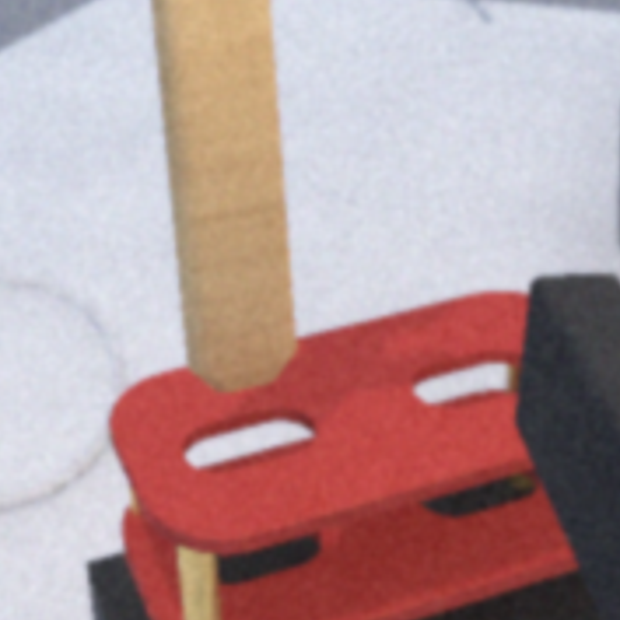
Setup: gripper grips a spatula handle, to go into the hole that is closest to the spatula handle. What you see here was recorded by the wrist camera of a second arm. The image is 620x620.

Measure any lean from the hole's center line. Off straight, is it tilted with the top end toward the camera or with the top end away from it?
Top away

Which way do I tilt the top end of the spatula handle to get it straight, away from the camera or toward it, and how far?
Toward the camera, 3.3 degrees
